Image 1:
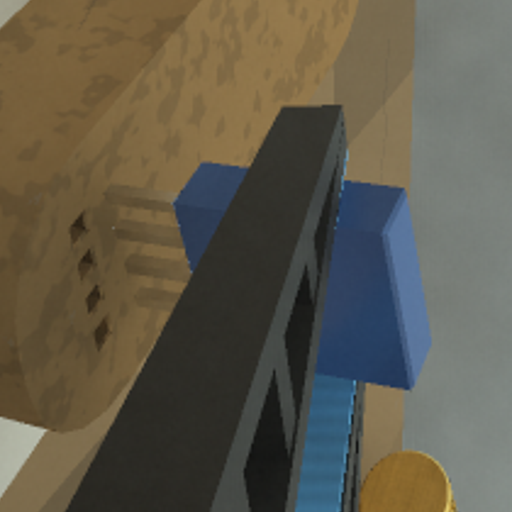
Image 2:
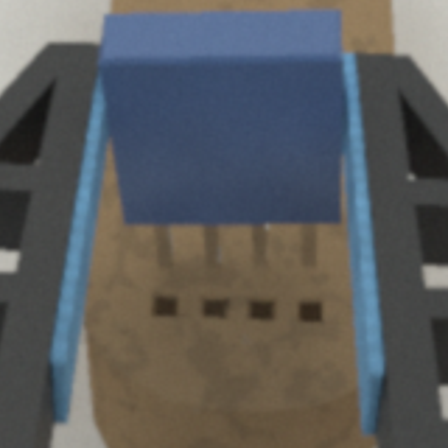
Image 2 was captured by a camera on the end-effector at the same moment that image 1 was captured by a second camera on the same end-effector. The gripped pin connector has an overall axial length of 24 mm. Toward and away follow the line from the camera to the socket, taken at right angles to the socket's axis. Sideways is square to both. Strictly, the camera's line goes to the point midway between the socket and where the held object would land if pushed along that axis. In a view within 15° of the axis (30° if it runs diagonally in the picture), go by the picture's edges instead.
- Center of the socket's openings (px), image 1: [91, 281]
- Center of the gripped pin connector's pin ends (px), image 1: [124, 245]
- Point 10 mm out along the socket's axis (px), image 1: [210, 309]
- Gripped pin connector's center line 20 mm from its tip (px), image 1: [361, 283]
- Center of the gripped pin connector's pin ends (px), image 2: [237, 261]
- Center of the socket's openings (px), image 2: [238, 307]
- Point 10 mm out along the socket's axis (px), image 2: [242, 223]
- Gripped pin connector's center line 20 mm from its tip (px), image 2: [223, 76]
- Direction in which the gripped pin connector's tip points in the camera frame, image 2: [0.05, 0.63, 0.77]
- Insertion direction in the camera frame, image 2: [-0.03, 0.63, 0.77]
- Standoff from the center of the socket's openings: 1 mm
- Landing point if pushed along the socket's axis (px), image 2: [237, 266]
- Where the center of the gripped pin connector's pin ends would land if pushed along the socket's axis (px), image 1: [117, 244]
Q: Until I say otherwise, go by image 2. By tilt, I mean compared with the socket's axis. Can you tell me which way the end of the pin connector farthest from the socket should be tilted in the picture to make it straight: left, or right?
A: Right
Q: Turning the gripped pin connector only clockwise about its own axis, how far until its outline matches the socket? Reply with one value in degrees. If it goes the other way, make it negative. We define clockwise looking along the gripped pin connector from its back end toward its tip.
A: 0
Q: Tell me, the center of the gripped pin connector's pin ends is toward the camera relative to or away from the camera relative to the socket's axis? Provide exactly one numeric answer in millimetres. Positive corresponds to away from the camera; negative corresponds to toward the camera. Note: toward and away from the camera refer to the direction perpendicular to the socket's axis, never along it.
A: +4
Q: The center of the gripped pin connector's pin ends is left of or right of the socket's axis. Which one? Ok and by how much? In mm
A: 0 mm
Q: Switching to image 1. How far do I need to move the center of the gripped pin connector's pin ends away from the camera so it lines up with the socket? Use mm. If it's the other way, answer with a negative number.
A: -2
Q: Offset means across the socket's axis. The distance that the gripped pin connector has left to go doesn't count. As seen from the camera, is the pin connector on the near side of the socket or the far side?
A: far
